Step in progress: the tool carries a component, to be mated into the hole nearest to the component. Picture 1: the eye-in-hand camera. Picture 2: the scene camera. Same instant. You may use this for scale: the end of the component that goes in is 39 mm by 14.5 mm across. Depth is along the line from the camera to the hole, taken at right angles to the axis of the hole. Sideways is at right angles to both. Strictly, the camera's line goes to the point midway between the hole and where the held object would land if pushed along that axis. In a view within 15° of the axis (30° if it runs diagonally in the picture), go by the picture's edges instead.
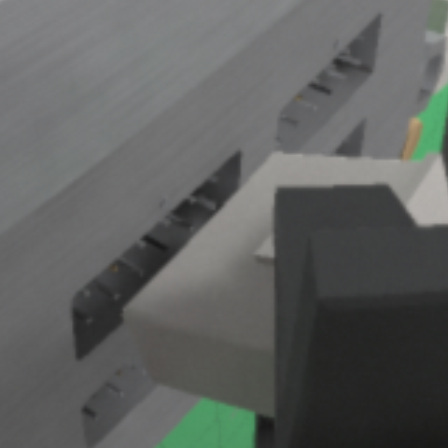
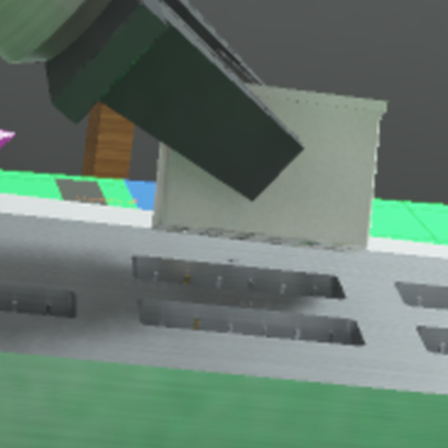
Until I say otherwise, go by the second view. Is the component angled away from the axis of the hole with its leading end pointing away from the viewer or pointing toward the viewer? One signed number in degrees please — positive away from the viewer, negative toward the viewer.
-21

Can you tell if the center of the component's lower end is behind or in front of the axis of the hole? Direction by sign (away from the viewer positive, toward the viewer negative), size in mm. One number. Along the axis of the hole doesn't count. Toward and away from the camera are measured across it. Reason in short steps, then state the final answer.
The second view: leading end at (258, 239), hole at (238, 277)
The first view: leading end at (219, 262), hole at (164, 252)
Let g be the gap along the axis, d the offset away from the second view's camera, and s the offset to the right in the second view
s ≈ 2.9 mm
In the second view it looks 7.5 mm out along the axis: 0.96 g + 0.29 d = 7.5
In the first view it looks -2.4 mm across the axis (down is positive): -0.7 d - 0.72 s = -2.4
Solving: g = 7.7 mm, d = 0.4 mm
Answer: 0.4

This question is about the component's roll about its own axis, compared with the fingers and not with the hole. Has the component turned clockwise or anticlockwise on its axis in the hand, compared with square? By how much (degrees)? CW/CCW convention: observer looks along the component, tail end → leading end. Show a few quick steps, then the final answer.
Across its leading end, its midline runs from (154, 226) to (361, 251)
Square in the fingers, that would run from (155, 226) to (361, 251)
So it's rolled about 0°
Answer: 0°

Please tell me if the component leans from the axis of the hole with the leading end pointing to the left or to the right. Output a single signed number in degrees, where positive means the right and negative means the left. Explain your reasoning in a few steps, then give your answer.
Leading end at (258, 239)
20 mm back along its center line: (269, 132)
If it were straight, that would be at (273, 134)
The difference has a component of 3.9 px to the left
At about 5.4 px/mm, that's 3.9 / 5.4 = 0.7 mm
Its tail end leans asin(0.7 / 20) = 2° that way, so its leading end points to the right
Answer: 2

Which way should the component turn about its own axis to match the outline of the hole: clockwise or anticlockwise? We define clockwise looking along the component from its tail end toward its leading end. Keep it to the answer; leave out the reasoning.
Clockwise

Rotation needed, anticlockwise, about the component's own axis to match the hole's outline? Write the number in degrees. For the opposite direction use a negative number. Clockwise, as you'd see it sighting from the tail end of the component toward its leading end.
-2
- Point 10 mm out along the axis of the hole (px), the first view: (221, 282)
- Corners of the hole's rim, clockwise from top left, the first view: (69, 298), (242, 146), (237, 214), (76, 364)
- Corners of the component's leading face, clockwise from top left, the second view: (149, 230), (160, 223), (369, 248), (353, 254)
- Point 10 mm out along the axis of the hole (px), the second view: (245, 225)
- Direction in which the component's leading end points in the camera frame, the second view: [-0.10, 0.98, -0.18]
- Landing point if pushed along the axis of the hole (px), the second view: (253, 278)
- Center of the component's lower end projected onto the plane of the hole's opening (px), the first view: (176, 240)
